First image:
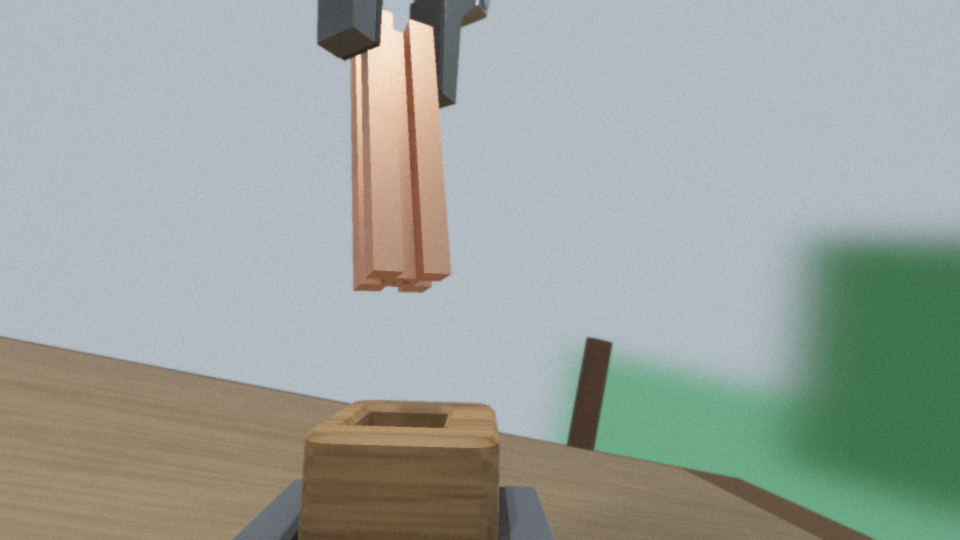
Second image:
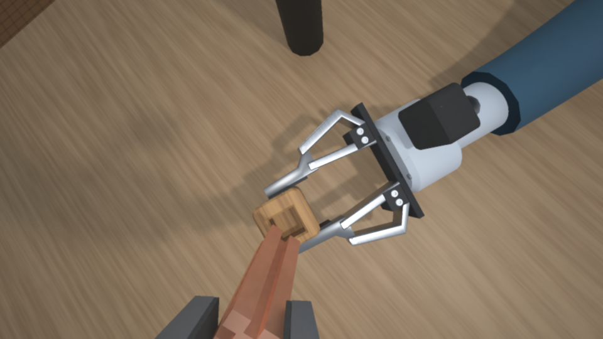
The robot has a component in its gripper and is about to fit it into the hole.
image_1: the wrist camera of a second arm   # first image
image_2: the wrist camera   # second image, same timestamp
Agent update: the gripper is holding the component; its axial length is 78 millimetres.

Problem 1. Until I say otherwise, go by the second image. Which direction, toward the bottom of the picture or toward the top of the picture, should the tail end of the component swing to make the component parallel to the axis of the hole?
up
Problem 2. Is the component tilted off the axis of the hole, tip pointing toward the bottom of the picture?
no
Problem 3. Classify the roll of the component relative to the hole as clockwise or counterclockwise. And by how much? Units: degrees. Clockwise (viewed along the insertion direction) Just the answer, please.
29° counterclockwise
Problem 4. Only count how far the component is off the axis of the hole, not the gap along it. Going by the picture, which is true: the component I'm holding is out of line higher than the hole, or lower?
lower
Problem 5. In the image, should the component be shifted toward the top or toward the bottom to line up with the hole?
Toward the top
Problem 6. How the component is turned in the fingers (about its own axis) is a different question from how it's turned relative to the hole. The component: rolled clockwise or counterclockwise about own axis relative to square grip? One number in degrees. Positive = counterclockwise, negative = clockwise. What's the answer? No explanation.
-29
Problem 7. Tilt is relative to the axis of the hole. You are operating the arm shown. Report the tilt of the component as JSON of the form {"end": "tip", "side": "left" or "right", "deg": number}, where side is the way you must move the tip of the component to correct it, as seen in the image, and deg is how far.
{"end": "tip", "side": "left", "deg": 5}
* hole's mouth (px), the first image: [402, 414]
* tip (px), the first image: [400, 282]
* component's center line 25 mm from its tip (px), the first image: [396, 195]
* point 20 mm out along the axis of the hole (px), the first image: [406, 330]
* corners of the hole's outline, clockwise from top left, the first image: [347, 423], [370, 405], [448, 407], [442, 426]
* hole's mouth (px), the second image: [287, 225]
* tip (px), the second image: [278, 245]
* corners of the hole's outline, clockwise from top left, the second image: [268, 220], [292, 206], [306, 231], [281, 244]
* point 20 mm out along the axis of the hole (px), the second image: [285, 231]
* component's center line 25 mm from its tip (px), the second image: [271, 266]
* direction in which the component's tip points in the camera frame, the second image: [0.09, -0.17, 0.98]
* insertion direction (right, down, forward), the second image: [0.01, 0.01, 1.00]
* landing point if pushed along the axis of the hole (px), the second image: [281, 233]
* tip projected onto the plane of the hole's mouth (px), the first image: [395, 409]
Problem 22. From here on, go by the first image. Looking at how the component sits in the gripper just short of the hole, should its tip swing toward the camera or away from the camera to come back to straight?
Its tip should swing 10° away from the camera.
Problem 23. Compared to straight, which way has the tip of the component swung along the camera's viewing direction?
Toward the camera
